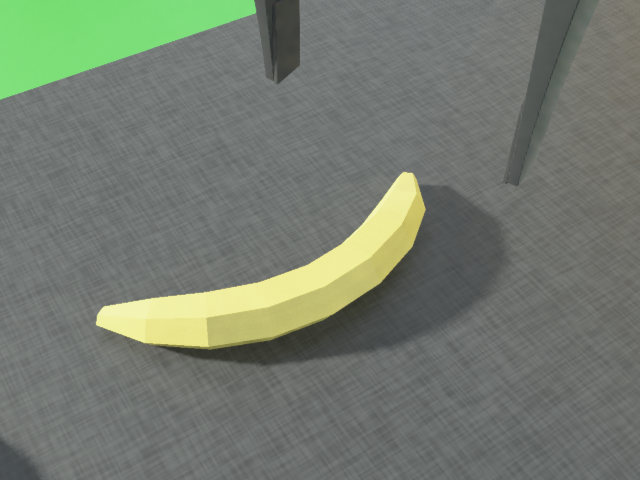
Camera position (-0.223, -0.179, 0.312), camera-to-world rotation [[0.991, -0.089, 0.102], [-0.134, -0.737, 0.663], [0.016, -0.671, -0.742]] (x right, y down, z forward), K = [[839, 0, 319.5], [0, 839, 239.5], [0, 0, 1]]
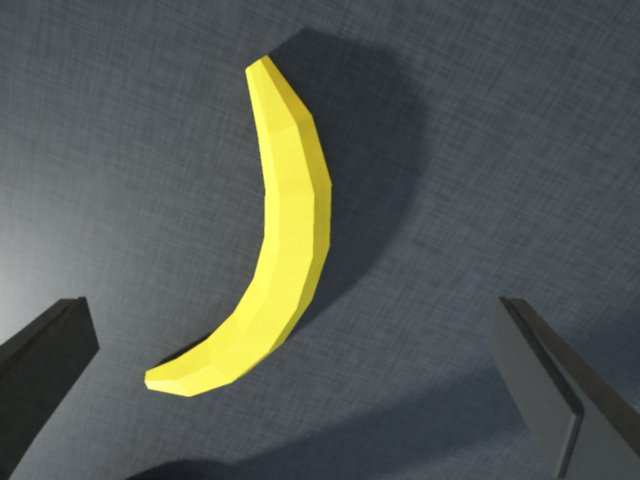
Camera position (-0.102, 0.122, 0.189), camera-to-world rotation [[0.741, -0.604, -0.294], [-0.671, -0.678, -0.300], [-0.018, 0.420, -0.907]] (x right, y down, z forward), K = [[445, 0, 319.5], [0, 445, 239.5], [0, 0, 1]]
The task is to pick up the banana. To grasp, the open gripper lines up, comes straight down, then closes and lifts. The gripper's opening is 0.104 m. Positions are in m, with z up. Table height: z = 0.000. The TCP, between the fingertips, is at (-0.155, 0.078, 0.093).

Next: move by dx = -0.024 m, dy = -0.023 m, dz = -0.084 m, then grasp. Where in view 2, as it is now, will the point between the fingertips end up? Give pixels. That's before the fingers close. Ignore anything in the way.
(301, 274)

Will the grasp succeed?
Yes.

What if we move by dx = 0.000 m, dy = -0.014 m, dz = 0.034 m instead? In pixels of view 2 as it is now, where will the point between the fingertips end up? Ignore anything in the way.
(326, 465)
